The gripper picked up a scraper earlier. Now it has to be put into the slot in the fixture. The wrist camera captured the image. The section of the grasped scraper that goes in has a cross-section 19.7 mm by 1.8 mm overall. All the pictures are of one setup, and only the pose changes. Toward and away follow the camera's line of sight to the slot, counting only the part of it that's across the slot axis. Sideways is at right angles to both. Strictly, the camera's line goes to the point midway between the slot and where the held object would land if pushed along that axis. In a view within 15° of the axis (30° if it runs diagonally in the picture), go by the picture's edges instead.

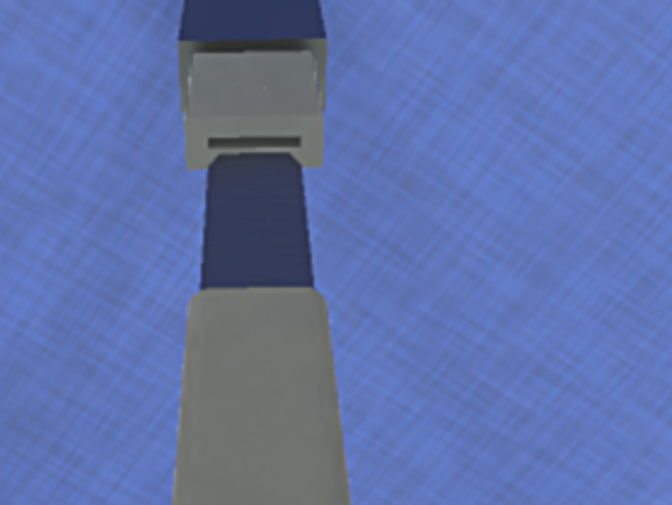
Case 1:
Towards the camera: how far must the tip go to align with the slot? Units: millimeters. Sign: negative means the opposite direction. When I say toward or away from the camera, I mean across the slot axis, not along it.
0.0
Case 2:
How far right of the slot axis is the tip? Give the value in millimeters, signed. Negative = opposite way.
0.0
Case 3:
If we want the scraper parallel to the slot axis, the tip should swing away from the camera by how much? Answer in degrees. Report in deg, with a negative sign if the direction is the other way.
0
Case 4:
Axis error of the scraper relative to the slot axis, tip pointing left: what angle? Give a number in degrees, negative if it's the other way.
0
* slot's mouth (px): (254, 142)
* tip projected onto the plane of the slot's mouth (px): (254, 142)

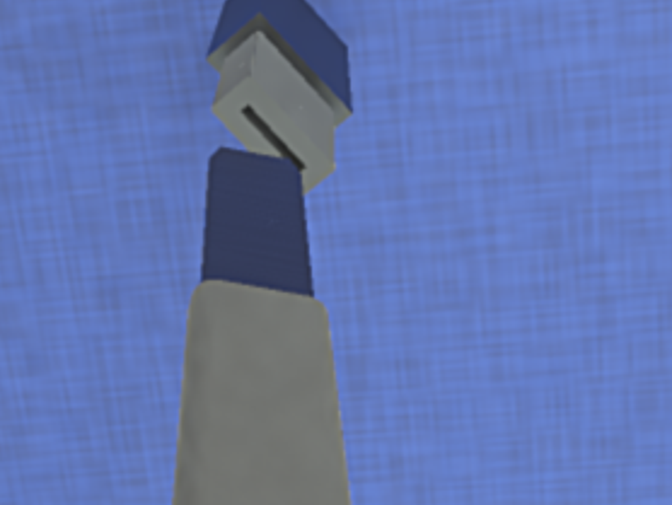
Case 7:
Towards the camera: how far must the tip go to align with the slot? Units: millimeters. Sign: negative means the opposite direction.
-4.0
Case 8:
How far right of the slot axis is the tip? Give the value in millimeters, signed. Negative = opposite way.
-3.8
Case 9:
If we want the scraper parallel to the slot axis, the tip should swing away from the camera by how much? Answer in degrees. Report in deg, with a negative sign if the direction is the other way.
3
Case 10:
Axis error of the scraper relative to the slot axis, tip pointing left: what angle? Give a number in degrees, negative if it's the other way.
4
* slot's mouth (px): (273, 139)
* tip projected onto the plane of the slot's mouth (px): (259, 121)

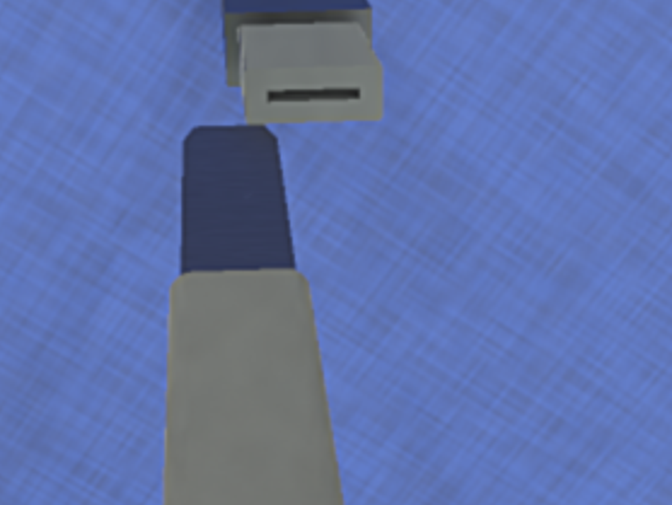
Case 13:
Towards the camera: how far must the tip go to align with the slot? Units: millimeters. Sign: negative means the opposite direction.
0.3
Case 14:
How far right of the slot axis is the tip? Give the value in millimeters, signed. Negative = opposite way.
-19.4
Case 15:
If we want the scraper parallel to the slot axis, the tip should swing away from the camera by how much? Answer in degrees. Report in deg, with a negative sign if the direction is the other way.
7
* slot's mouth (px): (314, 94)
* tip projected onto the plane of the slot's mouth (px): (228, 113)

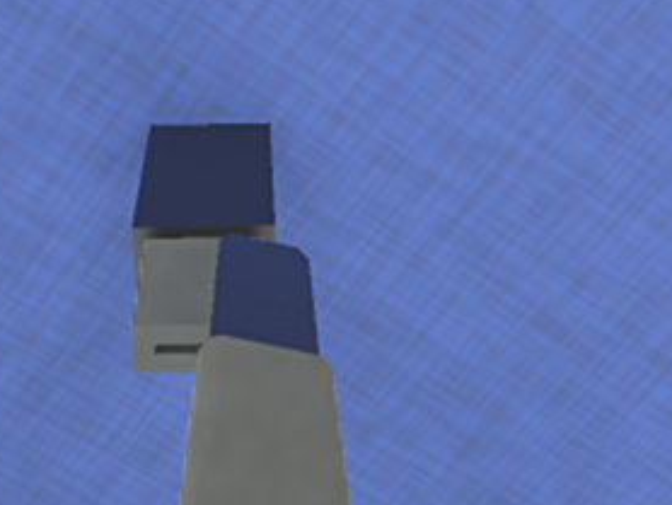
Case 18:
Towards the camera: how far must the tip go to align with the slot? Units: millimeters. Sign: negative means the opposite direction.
-27.9
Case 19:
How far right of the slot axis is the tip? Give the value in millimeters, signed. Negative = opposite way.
14.0
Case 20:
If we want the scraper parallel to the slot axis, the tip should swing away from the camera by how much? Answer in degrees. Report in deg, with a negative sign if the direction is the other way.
-8
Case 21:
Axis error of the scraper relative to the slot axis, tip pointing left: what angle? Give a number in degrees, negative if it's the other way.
-1
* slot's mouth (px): (199, 348)
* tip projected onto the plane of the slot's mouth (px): (263, 240)

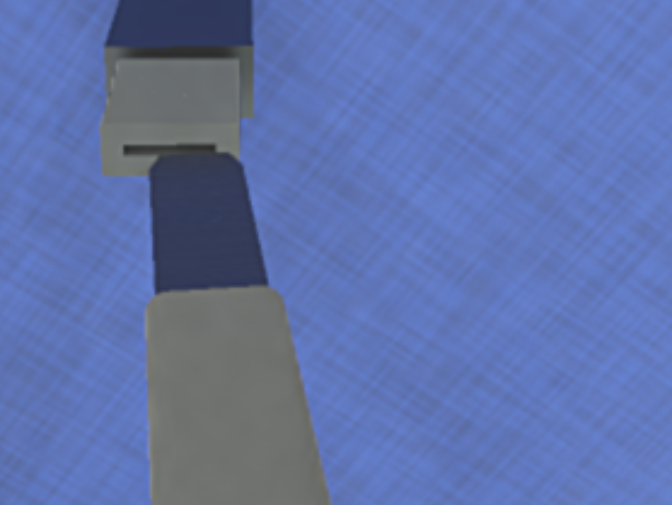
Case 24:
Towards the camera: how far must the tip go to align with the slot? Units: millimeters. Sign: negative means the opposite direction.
-1.9
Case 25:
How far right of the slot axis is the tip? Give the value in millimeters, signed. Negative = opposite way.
5.3
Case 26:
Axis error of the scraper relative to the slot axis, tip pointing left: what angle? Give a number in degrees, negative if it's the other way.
5
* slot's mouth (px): (170, 150)
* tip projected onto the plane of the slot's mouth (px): (195, 144)

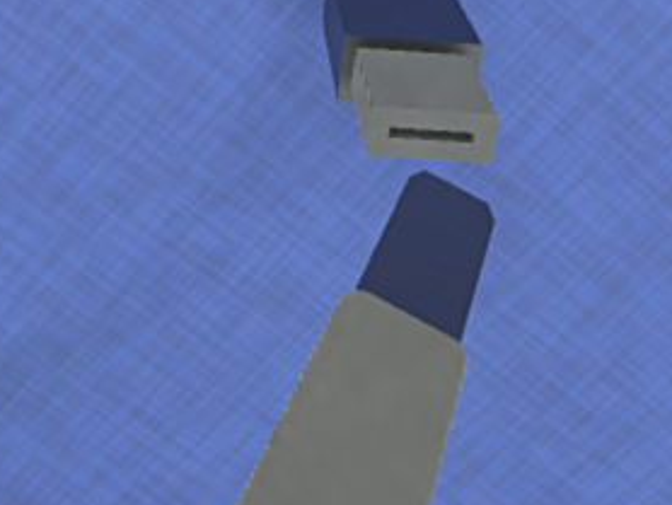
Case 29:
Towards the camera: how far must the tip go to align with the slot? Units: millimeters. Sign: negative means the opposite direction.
-2.0
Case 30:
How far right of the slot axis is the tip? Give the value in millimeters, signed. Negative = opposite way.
0.9
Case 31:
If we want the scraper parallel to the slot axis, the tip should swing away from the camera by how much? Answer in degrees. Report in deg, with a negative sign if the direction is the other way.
-8
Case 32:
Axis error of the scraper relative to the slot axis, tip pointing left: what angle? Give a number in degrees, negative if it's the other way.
-15
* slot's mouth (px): (431, 135)
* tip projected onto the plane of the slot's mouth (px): (432, 126)

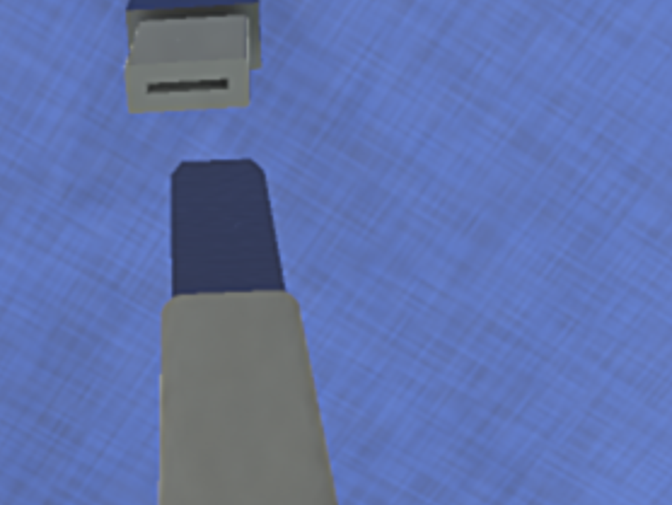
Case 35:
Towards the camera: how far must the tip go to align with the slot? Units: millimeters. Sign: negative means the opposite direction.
1.8
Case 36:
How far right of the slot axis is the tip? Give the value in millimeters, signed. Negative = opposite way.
8.6
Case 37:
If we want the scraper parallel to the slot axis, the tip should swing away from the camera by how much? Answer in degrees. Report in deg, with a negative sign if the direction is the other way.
2
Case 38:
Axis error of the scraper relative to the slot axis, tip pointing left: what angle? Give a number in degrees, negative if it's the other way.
4
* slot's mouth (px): (187, 86)
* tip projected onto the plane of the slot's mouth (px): (220, 96)

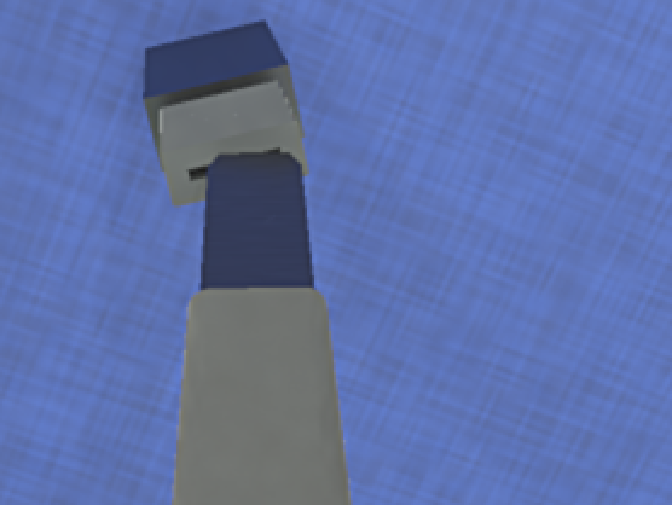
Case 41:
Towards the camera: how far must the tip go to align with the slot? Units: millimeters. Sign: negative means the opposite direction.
-1.5
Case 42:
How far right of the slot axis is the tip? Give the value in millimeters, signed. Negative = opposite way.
4.6
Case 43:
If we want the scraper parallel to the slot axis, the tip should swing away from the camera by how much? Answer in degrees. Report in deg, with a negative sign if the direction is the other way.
7
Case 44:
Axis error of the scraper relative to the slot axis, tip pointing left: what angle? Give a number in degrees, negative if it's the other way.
-6
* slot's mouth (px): (235, 164)
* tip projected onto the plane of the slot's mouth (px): (254, 152)
